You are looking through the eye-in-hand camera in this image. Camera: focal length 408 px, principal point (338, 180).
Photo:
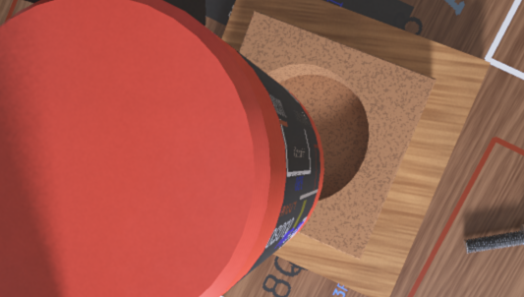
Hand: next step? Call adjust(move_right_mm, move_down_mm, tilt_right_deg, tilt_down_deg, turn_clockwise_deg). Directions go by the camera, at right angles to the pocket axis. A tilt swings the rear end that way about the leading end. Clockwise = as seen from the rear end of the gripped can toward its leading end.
adjust(6.3, -14.9, -1, 0, 0)
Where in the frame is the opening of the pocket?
(299, 134)
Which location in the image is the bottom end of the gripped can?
(232, 165)
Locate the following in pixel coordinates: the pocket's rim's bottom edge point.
(299, 203)
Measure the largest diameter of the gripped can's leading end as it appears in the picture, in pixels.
174
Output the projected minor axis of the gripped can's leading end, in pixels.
167
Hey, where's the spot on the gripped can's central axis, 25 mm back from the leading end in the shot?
(197, 166)
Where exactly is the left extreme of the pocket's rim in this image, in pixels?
(233, 134)
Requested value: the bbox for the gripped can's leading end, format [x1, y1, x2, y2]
[150, 78, 318, 252]
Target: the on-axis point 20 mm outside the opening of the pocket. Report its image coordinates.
(289, 130)
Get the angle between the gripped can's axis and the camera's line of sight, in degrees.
21
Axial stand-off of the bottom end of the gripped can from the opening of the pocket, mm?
Can't tell exactly from nearly end-on: about 53 to 74 mm. A look from the side would help.
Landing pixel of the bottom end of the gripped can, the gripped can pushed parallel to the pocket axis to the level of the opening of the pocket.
(286, 165)
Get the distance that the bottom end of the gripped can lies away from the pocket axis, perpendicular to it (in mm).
16.1
